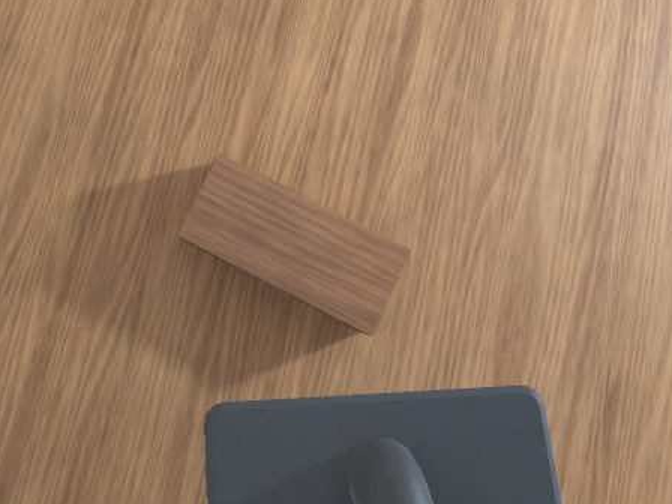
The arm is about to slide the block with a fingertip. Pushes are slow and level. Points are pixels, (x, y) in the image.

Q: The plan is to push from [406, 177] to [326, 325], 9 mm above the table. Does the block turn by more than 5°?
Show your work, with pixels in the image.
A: In the image, it goes mostly down.
The center of mass is at [290, 244].
The push's line passes right of the center of mass.
Pushing down, right of the center of mass, turns it clockwise.
Answer: Yes.
